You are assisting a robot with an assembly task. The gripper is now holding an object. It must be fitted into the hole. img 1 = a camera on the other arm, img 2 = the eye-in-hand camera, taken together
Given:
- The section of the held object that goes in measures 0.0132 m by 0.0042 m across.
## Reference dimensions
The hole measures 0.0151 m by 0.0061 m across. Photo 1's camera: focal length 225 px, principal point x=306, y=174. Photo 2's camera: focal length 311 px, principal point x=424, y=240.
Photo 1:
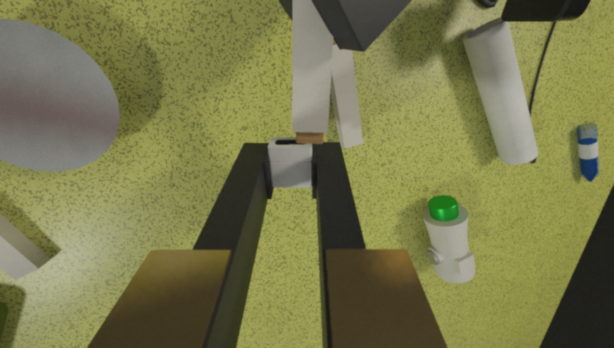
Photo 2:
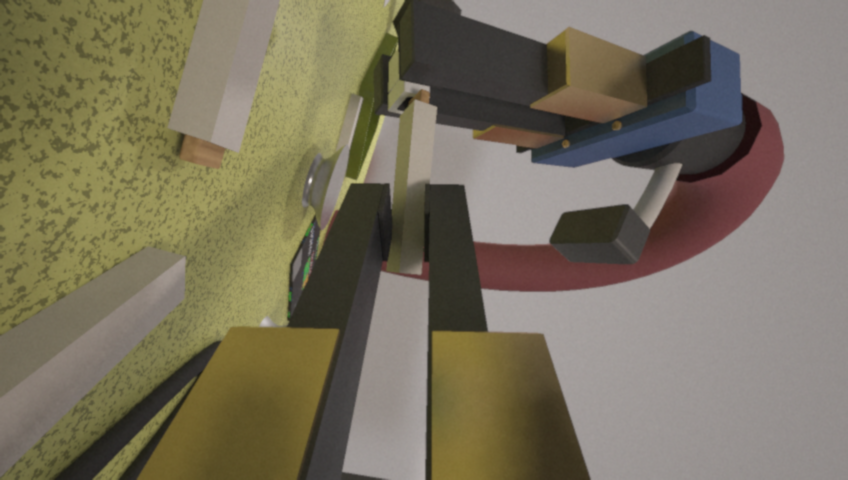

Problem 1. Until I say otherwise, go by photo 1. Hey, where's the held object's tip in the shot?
x=309, y=142

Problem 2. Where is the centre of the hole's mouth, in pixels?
x=290, y=142

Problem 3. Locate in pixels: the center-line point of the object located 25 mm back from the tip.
x=311, y=87

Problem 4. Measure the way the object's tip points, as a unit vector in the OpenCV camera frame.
[-0.02, 0.88, 0.47]

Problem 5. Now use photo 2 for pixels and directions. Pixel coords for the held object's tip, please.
x=418, y=97

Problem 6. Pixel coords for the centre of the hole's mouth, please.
x=407, y=104

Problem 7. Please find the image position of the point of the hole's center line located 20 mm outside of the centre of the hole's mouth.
x=406, y=148

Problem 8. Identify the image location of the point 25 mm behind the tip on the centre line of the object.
x=413, y=154

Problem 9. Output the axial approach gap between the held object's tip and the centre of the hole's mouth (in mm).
0.5

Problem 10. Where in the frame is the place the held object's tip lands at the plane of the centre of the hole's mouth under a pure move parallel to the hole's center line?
x=419, y=96

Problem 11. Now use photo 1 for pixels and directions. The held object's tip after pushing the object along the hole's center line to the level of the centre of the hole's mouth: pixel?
x=309, y=143

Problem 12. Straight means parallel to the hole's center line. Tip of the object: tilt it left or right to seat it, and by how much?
Right by 2°

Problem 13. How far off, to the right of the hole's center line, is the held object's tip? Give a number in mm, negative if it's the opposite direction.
9.3

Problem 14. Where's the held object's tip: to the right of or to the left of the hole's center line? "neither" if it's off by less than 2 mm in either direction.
right

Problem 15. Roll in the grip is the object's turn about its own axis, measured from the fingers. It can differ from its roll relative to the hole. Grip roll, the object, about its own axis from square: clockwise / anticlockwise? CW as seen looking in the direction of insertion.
clockwise

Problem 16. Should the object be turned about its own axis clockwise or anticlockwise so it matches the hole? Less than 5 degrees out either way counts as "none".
none

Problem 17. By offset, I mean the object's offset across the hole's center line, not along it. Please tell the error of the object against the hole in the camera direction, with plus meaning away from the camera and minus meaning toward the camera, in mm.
-1.7 mm

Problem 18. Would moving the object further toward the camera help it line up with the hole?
No

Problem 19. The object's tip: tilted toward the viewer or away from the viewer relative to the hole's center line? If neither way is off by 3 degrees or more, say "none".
toward

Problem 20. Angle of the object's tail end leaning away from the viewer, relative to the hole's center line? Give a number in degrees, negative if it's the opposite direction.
5
